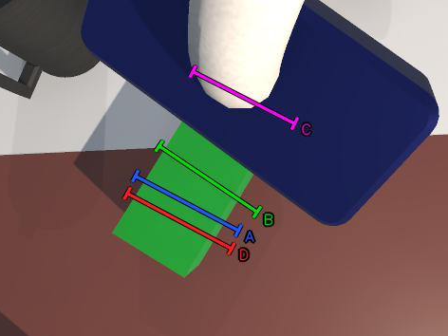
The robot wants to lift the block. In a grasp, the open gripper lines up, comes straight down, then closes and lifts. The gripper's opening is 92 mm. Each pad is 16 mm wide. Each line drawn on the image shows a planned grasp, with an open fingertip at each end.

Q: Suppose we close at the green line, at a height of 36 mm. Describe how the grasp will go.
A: It's held firmly, and lifts cleanly.
